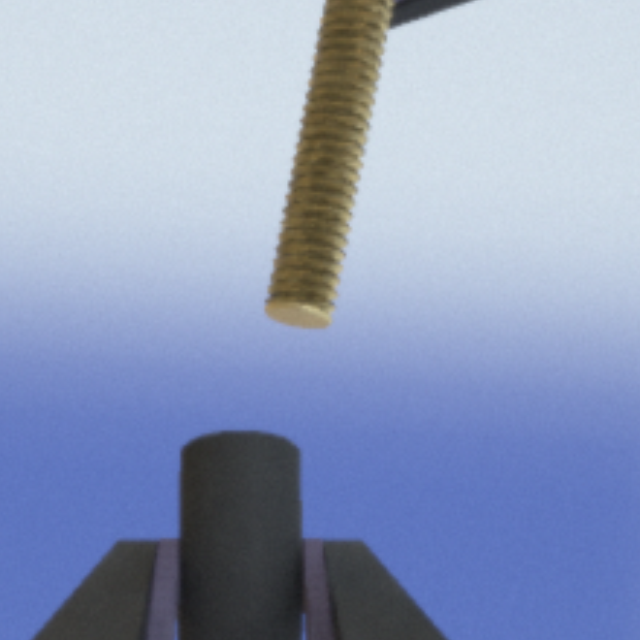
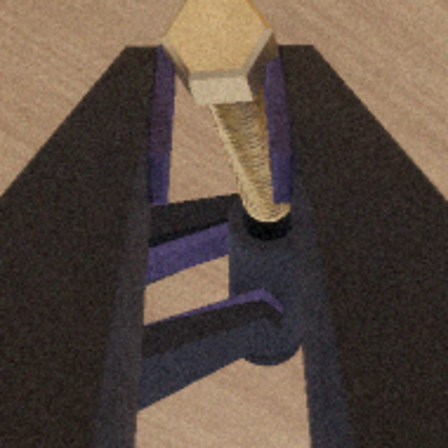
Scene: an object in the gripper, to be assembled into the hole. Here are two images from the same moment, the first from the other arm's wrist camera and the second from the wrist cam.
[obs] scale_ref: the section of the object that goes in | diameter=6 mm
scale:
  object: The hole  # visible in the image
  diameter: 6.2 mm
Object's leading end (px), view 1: (297, 318)
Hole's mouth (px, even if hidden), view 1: (240, 448)
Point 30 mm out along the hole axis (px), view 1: (241, 115)
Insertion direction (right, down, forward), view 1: [0.00, 0.96, -0.29]
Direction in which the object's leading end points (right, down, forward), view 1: [-0.19, 0.97, -0.17]
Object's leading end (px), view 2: (269, 198)
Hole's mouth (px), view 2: (267, 219)
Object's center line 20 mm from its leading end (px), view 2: (244, 123)
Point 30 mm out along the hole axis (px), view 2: (269, 66)
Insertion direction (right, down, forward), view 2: [0.00, 0.65, 0.76]
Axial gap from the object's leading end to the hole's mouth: 11.5 mm
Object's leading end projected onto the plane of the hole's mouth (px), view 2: (268, 252)
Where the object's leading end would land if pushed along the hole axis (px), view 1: (298, 450)
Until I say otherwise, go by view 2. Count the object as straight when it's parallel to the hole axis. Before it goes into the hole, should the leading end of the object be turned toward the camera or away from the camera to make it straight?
toward
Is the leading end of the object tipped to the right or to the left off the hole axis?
Right
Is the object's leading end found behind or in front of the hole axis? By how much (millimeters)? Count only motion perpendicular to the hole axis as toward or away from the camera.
In front, 4.7 mm
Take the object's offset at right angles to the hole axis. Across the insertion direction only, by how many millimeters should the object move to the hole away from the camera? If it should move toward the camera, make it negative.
+4.7 mm
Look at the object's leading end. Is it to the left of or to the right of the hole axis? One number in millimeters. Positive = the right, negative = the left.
0.1
